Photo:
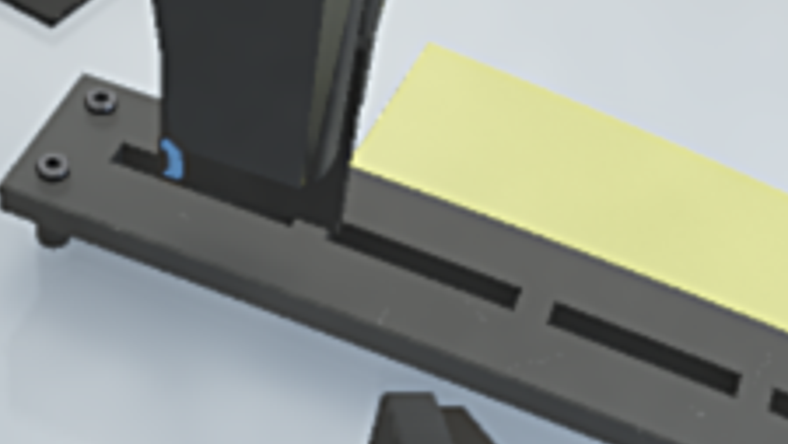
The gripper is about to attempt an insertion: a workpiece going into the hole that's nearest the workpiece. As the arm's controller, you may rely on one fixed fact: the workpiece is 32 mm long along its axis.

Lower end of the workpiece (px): (249, 197)
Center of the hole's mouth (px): (205, 183)
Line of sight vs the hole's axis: 44.7°
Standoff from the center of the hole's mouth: 7.3 mm
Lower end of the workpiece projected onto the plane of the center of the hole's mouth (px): (244, 236)

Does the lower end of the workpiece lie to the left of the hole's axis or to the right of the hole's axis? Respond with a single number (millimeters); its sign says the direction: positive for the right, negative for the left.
5.8

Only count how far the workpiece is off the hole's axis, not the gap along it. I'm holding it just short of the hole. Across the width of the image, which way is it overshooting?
To the right.

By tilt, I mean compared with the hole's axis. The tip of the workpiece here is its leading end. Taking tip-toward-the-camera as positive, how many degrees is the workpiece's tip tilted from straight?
-4.8 degrees

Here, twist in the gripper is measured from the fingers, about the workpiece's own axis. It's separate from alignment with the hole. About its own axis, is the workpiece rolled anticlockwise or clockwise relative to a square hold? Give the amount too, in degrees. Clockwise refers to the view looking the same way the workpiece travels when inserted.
0.0°

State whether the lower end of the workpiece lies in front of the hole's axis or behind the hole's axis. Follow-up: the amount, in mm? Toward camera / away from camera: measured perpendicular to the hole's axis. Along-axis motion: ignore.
8.8 mm in front

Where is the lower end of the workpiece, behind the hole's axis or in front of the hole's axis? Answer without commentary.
In front
